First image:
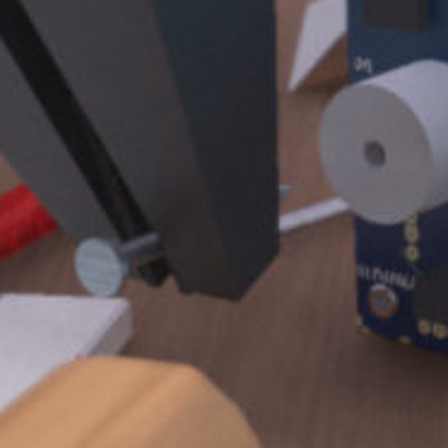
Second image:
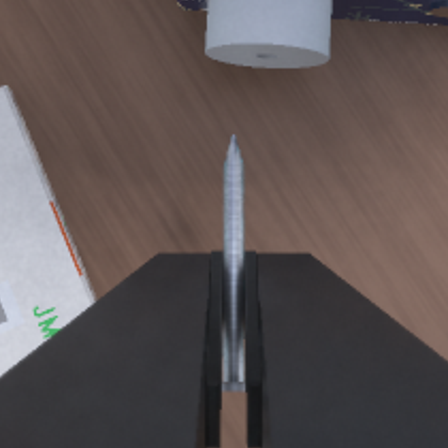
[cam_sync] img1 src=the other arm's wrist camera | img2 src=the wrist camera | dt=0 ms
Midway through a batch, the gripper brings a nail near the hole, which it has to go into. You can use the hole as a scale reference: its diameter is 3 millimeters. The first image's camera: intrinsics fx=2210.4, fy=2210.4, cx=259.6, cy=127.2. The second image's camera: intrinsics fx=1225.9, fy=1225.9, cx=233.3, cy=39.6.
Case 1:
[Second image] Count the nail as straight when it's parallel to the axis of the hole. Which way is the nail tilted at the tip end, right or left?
Left
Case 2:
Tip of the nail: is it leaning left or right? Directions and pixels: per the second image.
Left.
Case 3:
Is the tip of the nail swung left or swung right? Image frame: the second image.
It's swung left.
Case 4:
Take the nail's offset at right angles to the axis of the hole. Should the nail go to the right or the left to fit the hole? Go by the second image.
It should go to the right.
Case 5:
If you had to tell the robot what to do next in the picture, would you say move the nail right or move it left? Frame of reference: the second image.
I'd say move it right.
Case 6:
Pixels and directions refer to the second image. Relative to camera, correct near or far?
Near
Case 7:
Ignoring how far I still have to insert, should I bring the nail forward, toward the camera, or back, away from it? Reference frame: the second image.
I should bring it forward.
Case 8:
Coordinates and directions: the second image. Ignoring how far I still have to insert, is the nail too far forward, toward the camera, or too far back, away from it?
It's too far back.
